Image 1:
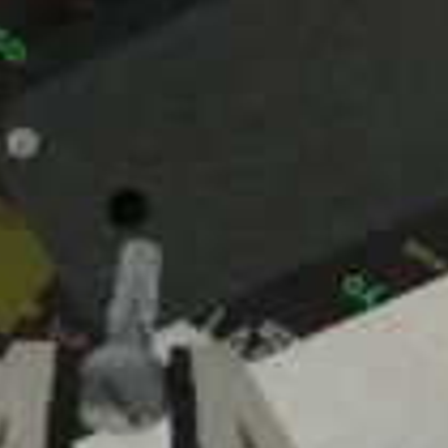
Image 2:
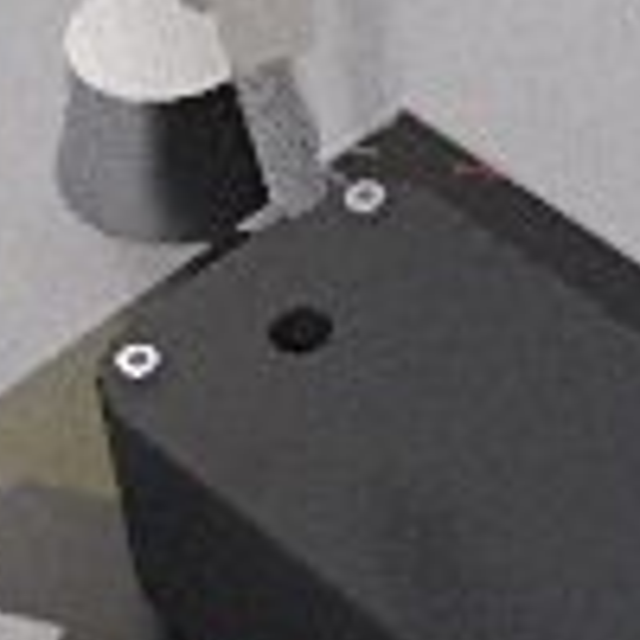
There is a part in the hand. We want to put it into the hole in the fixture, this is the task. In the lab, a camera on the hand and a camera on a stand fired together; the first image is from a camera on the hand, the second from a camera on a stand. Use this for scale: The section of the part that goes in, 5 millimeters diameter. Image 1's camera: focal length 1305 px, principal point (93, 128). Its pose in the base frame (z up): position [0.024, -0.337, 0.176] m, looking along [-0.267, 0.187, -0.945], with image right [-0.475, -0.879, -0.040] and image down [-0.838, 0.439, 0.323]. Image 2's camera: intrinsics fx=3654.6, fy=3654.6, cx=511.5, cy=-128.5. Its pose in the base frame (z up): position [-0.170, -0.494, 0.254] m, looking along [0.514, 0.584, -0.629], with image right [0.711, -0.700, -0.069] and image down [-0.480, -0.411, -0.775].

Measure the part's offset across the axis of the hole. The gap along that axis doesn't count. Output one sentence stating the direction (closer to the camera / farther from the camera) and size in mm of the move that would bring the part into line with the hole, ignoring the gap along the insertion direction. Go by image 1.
Move it 1.4 mm farther from the camera.

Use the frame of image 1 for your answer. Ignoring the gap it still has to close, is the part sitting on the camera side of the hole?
Yes

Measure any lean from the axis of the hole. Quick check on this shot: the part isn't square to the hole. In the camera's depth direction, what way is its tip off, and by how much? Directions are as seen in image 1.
Toward the camera, 6°

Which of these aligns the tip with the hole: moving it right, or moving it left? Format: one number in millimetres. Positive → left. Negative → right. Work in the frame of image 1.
1.8

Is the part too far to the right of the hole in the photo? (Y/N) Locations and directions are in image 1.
Y

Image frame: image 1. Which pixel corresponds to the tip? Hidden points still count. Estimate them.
(140, 257)

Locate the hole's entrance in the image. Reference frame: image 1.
(127, 209)

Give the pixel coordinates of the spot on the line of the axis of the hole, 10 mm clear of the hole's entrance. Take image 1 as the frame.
(126, 239)

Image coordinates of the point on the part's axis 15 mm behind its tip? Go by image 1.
(131, 327)

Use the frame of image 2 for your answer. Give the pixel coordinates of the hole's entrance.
(301, 330)

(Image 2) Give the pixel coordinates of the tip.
(299, 195)

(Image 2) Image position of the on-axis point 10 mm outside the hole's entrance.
(289, 252)

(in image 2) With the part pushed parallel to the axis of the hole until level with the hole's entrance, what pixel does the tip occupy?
(320, 340)

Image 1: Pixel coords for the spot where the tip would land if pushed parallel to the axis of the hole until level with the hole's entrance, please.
(141, 199)

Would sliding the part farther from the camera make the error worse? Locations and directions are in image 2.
No

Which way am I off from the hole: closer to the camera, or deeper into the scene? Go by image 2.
Closer to the camera.
